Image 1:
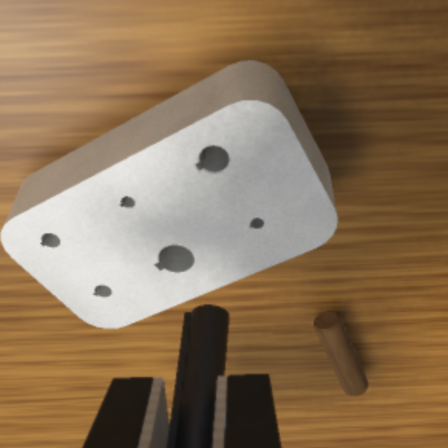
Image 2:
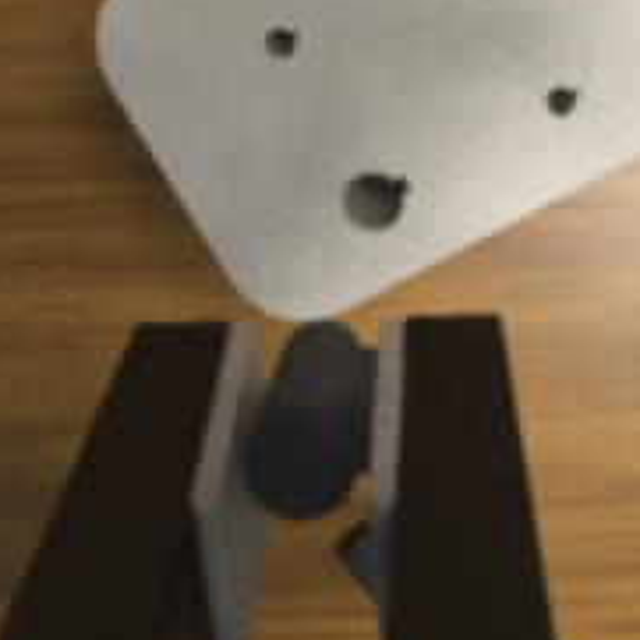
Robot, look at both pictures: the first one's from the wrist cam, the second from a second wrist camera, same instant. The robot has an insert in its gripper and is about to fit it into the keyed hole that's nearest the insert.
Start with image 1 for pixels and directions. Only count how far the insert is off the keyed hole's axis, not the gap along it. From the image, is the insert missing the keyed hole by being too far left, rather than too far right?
No
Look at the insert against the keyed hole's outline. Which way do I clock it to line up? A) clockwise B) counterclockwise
B
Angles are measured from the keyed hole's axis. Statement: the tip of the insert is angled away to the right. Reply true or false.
true
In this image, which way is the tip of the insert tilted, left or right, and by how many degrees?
Right, 2.7 degrees
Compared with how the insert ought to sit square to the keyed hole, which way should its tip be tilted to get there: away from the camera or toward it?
Away from the camera
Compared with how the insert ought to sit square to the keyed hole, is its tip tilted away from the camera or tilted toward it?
Toward it
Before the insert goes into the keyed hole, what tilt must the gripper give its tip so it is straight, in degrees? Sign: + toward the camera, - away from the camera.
-10.7°
